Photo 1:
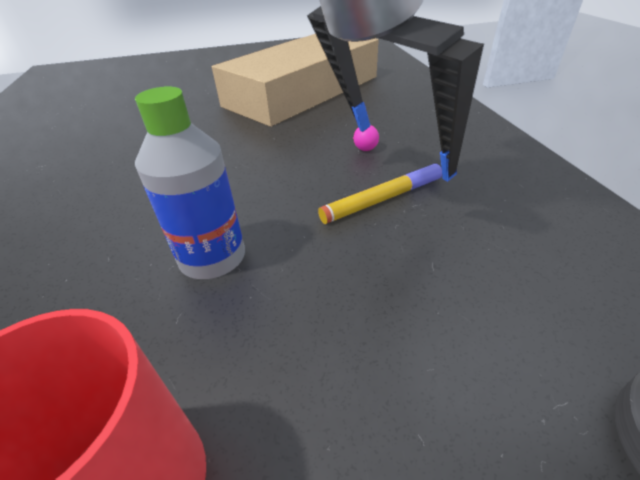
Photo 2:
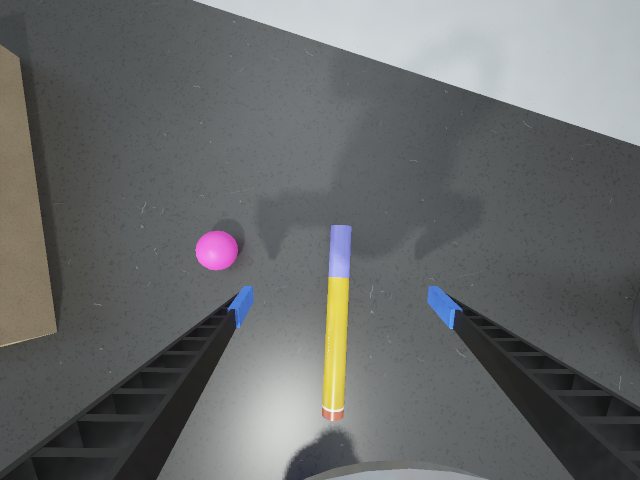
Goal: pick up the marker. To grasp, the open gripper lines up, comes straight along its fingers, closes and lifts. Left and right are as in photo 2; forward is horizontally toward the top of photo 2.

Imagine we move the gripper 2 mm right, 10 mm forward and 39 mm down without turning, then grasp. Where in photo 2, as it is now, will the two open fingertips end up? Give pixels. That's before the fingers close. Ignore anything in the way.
(269, 276) and (409, 277)

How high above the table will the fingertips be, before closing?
9 mm

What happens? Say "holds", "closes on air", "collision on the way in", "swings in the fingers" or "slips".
holds
